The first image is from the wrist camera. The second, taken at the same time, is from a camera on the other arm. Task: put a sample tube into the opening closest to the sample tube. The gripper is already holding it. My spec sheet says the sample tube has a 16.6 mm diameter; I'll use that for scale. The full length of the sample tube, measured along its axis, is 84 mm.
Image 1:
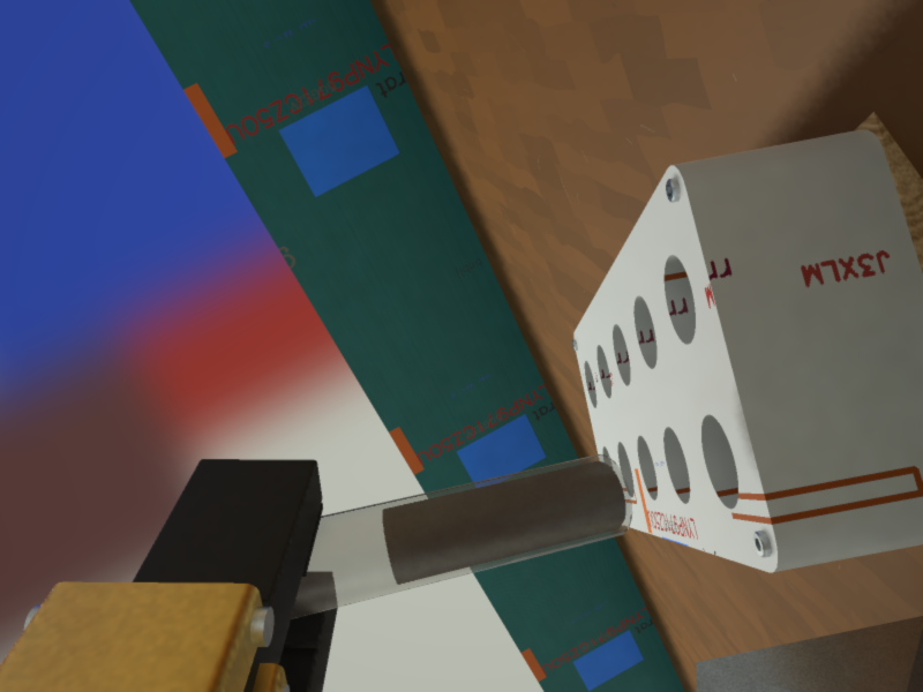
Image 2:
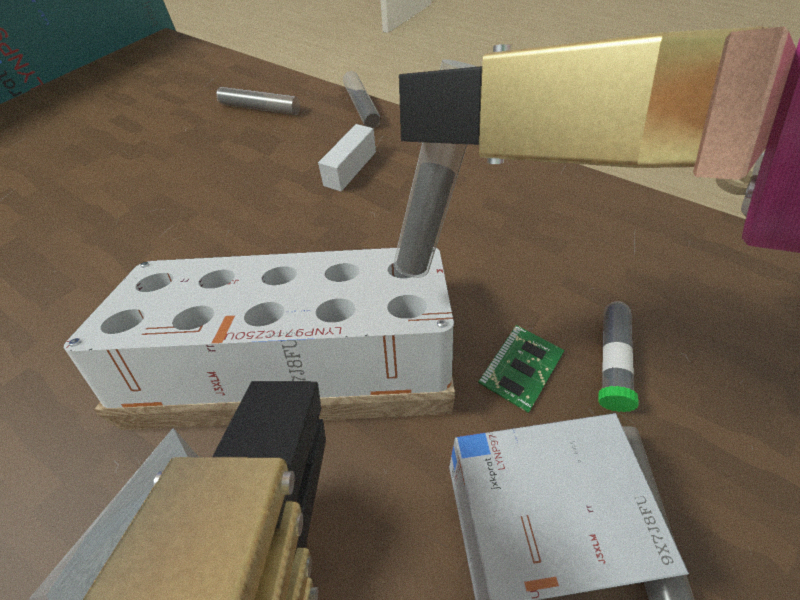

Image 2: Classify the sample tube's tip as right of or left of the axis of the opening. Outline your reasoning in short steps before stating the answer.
Tip at (410, 268), opening at (407, 306)
Gap along the axis ≈ 23.1 mm
Pushed straight in, it lands at (412, 308)
Its miss has a component of 5.2 px right
Scale that way ≈ 2.05 px/mm
Offset = 5.2 / 2.05 = 2.5 mm
Answer: Right

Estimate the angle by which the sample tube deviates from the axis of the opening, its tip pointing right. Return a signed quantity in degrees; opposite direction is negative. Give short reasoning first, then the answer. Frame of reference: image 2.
Tip at (410, 268)
50 mm back along its center line: (439, 161)
If it were straight, that would be at (406, 157)
The difference has a component of 33.2 px right
At about 2.59 px/mm, that's 33.2 / 2.59 = 12.8 mm
Its rear end leans asin(12.8 / 50) = 15° that way, so its tip points left
Answer: -15

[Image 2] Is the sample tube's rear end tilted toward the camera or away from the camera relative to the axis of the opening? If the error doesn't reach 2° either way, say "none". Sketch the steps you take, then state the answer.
If it were straight, the sample tube would be seen about 59° from end-on
It's seen about 58° from end-on
Its rear end leans 59 - 58 = 1° toward the camera, so its tip points away from the camera
Answer: none

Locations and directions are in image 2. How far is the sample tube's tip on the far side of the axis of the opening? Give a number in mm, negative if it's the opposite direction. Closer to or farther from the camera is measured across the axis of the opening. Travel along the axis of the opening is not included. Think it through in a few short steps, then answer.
Image 2: tip at (410, 268), opening at (407, 306)
Image 1: tip at (614, 493), opening at (718, 461)
Let g be the gap along the axis, d the offset away from image 2's camera, and s the offset to the right in image 2
s ≈ 2.5 mm
In image 2 it looks 17.2 mm out along the axis: 0.8 g + 0.59 d = 17.2
In image 1 it looks 2.4 mm across the axis (down is positive): -1.0 d + 0.04 s = 2.4
Solving: g = 23.2 mm, d = -2.3 mm
Answer: -2.3
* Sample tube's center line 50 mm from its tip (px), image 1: (373, 550)
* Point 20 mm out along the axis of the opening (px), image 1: (624, 478)
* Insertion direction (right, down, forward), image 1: [0.98, -0.18, 0.00]
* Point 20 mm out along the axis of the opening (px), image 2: (405, 271)
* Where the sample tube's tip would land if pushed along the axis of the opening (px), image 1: (725, 472)

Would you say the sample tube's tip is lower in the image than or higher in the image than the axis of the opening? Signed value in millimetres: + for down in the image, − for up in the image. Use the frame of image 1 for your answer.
2.4

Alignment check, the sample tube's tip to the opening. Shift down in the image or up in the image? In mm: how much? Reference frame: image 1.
Up, 2.4 mm
